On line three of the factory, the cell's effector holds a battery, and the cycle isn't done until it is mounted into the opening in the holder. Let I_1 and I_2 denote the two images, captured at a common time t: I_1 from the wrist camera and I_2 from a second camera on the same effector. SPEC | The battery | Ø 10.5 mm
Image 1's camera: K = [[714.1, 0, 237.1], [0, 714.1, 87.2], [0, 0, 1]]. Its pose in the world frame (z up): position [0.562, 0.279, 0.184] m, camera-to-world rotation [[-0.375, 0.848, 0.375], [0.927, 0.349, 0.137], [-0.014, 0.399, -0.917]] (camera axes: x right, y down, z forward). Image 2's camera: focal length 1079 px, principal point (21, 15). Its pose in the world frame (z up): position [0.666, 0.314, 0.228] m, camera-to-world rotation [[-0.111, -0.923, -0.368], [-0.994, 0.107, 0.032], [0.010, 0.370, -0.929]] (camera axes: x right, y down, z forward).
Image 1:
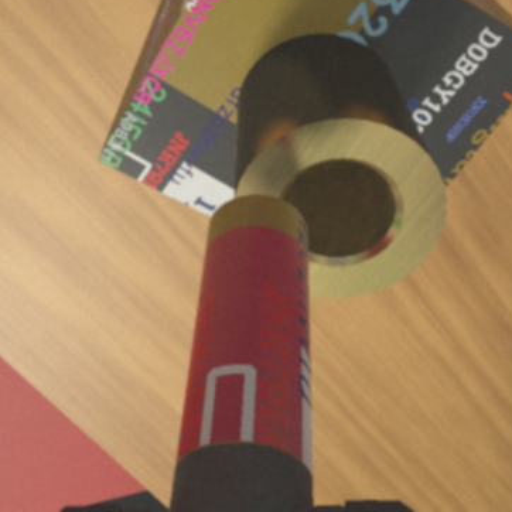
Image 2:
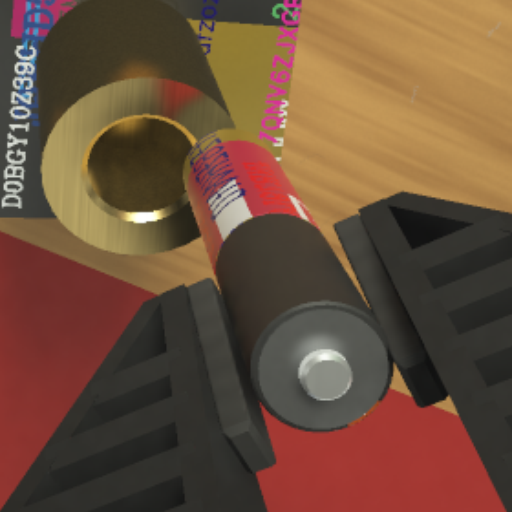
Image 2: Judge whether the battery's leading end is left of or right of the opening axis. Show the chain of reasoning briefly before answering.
Tip at (229, 172), opening at (142, 169)
Gap along the axis ≈ 5.6 mm
Pushed straight in, it lands at (220, 148)
Its miss has a component of 80.5 px right
Scale that way ≈ 8.49 px/mm
Offset = 80.5 / 8.49 = 9.5 mm
So: Right

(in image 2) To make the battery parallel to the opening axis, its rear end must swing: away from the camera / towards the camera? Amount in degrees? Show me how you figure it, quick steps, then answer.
If it were straight, the battery would be seen about 32° from end-on
It's seen about 21° from end-on
Its rear end leans 32 - 21 = 11° towards the camera, so its tip points away from the camera
So: Away, 11°
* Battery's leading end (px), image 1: (258, 228)
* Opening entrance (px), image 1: (339, 214)
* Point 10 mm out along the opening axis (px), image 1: (351, 270)
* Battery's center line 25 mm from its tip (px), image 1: (244, 465)
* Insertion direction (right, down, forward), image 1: [0.01, -0.40, 0.92]
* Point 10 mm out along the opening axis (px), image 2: (152, 214)
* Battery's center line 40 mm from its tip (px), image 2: (310, 343)
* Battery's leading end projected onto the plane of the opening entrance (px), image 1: (257, 199)
